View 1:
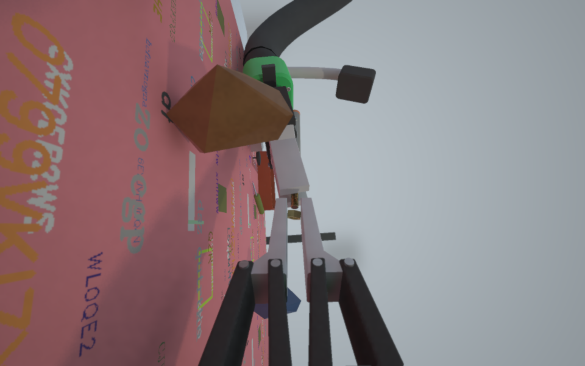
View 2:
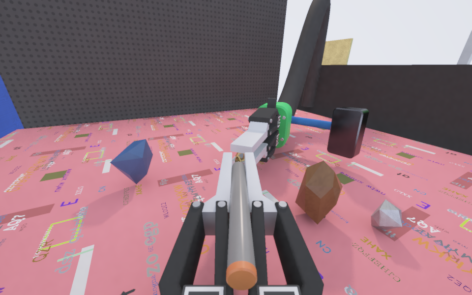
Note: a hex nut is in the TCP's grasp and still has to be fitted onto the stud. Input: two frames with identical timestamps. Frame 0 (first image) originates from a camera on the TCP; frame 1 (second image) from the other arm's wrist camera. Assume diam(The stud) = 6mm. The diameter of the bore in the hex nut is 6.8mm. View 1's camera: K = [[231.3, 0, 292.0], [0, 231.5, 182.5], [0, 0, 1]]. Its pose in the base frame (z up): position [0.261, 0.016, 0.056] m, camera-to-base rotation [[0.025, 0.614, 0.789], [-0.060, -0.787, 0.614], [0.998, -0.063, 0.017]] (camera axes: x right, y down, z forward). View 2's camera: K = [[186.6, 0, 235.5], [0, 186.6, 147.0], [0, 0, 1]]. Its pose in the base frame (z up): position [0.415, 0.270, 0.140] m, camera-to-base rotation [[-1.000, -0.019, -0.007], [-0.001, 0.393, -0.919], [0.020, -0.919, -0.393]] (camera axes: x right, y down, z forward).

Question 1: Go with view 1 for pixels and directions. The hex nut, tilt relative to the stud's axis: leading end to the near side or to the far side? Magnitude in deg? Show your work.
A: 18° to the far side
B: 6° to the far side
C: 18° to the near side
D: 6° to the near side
If it were straight, the hex nut would be seen about 59° from end-on
It's seen about 77° from end-on
Its back end leans 77 - 59 = 18° to the far side, so its leading end points to the near side
Answer: C

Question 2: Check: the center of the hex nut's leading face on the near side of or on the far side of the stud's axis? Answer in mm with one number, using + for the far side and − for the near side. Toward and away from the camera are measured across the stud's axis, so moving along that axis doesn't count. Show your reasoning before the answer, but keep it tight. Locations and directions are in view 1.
View 1: leading end at [294, 211], stud at [294, 207]
View 2: leading end at [241, 156], stud at [238, 158]
Let g be the gap along the axis, d the offset away from view 1's camera, and s the offset to the right in view 1
s ≈ 0.0 mm
In view 1 it looks 2.9 mm out along the axis: 0.85 g + 0.53 d = 2.9
In view 2 it looks 3.8 mm across the axis (right is positive): -1.0 d + 0.03 s = 3.8
Solving: g = 5.8 mm, d = -3.8 mm
Answer: -3.8
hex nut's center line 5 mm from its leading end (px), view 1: [293, 218]
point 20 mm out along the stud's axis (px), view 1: [294, 231]
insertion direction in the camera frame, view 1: [0.01, -0.79, 0.61]
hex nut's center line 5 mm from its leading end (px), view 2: [240, 155]
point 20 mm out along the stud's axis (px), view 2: [237, 151]
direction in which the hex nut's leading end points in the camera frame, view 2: [0.30, 0.18, -0.94]
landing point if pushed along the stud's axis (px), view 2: [242, 158]
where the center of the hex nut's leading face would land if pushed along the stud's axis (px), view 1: [294, 204]
